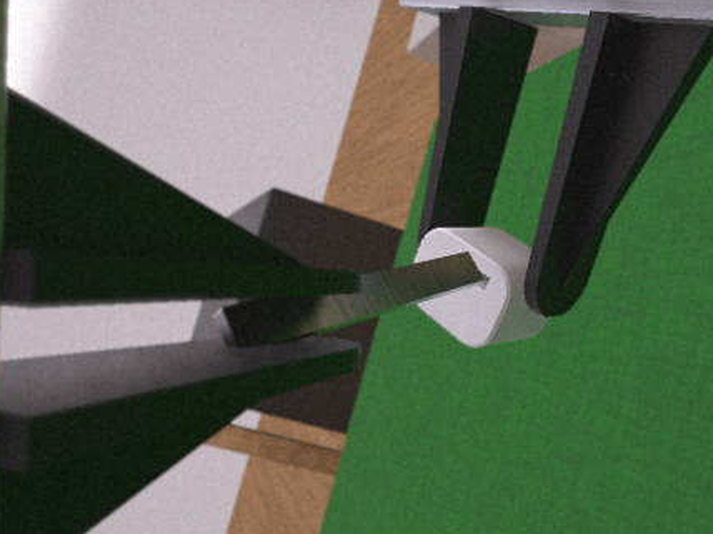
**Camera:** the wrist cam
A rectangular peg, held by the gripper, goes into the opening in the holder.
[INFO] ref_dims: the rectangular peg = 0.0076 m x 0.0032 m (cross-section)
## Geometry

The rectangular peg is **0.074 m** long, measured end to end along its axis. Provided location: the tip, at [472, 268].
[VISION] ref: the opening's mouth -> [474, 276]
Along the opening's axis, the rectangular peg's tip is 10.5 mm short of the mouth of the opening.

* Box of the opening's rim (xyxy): [460, 261, 489, 291]
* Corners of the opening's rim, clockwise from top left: [466, 261], [489, 278], [483, 291], [460, 274]
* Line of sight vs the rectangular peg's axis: 30°
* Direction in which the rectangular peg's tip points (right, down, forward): [0.67, -0.13, 0.73]
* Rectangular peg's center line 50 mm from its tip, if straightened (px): [298, 281]
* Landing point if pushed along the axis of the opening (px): [500, 266]
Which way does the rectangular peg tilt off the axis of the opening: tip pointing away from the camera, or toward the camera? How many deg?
Away, 9°
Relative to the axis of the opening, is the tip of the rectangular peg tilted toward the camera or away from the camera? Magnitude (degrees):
Away, 9°
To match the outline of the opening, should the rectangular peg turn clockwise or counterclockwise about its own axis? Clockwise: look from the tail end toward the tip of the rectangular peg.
Counterclockwise
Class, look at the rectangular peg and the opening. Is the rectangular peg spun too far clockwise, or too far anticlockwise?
clockwise
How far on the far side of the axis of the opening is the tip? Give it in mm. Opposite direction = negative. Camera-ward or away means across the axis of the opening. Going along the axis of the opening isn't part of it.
-7.9
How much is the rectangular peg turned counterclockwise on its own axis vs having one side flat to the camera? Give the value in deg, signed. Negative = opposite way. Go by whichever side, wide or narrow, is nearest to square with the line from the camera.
+16
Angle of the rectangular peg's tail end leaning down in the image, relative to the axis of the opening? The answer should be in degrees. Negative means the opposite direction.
+5
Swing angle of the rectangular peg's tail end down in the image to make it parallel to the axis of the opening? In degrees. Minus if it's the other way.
-5
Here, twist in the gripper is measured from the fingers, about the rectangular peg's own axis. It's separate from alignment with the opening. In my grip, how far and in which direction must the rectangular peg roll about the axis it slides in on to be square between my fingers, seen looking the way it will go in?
30° clockwise
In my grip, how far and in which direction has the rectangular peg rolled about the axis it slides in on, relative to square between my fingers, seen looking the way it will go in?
30° counterclockwise
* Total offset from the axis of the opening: 8.1 mm
